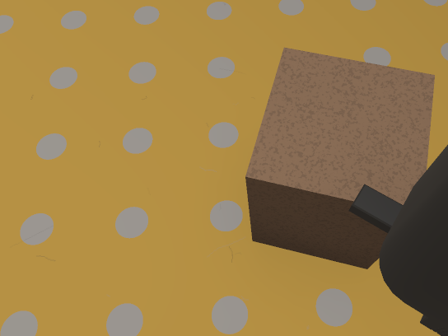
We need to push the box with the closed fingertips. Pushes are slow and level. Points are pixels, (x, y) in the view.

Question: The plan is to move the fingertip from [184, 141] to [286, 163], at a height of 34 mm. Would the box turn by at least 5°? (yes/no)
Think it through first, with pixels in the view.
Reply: In the view, it goes mostly right.
The center of mass is at [330, 170]. Projected to the push's height, it's at [328, 175].
The push's line passes through the center of mass.
Pushing right, through the center of mass, slides it with almost no turn.
Answer: no
